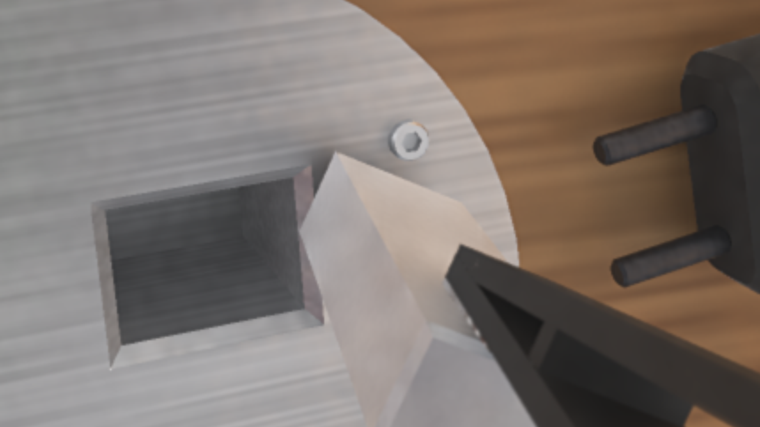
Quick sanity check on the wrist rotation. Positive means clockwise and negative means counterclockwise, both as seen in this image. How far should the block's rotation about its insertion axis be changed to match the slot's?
-29°
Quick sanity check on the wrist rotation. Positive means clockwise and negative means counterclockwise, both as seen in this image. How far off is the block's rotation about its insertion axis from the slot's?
29°
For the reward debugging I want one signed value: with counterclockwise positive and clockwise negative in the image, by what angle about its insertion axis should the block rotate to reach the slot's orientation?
29°
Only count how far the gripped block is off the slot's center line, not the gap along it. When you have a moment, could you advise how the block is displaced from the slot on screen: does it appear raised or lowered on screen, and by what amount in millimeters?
Raised, 5.5 mm
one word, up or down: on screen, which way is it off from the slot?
up
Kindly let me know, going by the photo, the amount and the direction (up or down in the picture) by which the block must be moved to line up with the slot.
Down, 5.5 mm
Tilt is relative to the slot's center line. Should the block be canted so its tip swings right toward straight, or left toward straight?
Left
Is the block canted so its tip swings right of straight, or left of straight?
Right
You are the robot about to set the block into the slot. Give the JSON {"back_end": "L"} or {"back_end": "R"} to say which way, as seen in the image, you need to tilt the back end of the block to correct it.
{"back_end": "R"}
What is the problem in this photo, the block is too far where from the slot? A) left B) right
B
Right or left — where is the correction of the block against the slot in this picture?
Left
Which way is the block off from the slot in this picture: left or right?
right
